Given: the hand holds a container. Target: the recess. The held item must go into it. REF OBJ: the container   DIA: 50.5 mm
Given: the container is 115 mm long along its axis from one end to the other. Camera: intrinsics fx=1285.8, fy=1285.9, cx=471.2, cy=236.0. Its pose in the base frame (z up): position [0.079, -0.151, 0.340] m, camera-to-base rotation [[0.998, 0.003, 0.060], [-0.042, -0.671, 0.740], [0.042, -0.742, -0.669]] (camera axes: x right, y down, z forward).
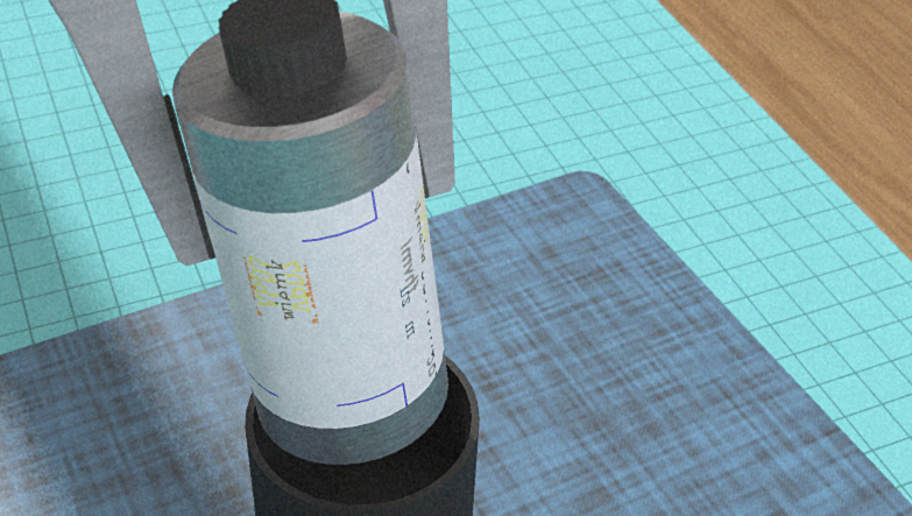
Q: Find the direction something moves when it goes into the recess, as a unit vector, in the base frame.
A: [0.00, 0.00, -1.00]
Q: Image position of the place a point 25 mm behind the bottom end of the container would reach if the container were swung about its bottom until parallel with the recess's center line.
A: (351, 329)
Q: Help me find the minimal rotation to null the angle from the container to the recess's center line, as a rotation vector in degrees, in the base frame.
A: [3, 7, 0]
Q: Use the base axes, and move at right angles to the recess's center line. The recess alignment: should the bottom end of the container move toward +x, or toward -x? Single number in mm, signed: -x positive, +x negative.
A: -2.2
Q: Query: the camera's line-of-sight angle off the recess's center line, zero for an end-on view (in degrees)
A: 40.0
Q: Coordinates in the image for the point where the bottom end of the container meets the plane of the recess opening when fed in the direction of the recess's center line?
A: (354, 421)
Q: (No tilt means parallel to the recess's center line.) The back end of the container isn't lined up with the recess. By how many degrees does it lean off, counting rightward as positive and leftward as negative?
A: -6.6°
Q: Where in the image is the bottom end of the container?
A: (353, 395)
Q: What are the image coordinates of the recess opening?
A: (363, 414)
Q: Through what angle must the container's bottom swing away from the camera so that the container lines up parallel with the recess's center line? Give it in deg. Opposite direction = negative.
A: +2.8
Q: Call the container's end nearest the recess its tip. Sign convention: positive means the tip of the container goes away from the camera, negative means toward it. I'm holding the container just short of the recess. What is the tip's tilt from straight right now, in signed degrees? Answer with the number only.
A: -2.8
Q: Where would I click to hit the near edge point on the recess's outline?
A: (365, 504)
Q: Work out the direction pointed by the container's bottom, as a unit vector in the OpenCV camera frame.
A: [0.08, 0.77, 0.64]
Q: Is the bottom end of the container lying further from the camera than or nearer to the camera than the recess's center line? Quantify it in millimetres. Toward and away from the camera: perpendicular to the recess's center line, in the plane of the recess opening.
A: 2.2 mm nearer
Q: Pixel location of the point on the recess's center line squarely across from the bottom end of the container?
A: (362, 388)
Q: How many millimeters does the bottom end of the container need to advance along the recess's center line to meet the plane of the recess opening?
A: 10.8 mm
